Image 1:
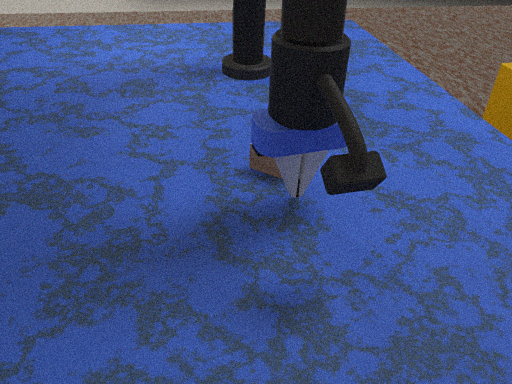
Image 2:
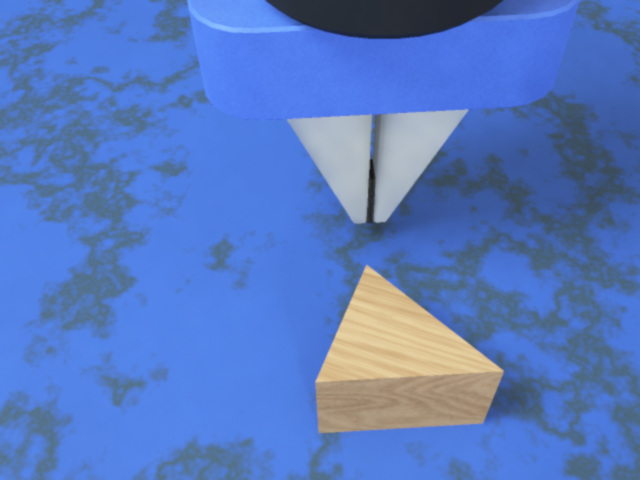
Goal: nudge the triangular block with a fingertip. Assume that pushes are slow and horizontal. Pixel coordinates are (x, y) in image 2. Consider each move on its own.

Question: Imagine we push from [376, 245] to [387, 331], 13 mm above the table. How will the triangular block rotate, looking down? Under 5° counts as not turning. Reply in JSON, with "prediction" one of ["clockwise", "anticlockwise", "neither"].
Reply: {"prediction": "anticlockwise"}

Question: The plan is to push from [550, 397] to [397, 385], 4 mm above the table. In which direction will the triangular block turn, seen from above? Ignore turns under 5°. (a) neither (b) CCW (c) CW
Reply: c

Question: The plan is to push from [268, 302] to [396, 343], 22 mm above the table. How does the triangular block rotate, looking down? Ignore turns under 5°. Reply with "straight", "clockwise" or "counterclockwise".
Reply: clockwise

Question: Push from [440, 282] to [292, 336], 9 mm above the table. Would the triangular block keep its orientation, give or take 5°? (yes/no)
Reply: no

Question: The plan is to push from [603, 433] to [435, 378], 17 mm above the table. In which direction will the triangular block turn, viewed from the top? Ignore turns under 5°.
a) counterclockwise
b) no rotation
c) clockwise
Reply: b

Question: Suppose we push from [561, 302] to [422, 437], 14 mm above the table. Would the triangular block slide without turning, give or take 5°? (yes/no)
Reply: no

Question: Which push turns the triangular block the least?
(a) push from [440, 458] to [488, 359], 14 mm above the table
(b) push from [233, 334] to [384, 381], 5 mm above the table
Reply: (b)

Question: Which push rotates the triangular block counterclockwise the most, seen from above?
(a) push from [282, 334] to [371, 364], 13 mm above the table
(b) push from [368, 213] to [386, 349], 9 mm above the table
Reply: (b)
